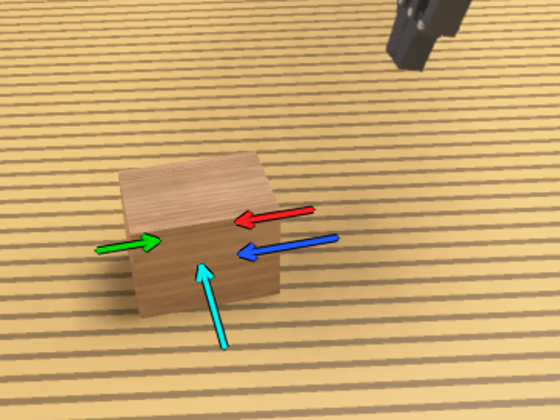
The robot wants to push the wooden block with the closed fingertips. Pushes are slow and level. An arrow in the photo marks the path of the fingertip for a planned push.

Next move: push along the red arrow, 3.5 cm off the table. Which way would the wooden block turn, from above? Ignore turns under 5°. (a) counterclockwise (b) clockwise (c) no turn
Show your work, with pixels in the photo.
The push goes from (312, 209) to (238, 221).
In the photo, it goes mostly left.
The center of mass is at (199, 233). Projected to the push's height, it's at (199, 228).
The push's line passes through the center of mass.
Pushing left, through the center of mass, slides it with almost no turn.
Answer: c
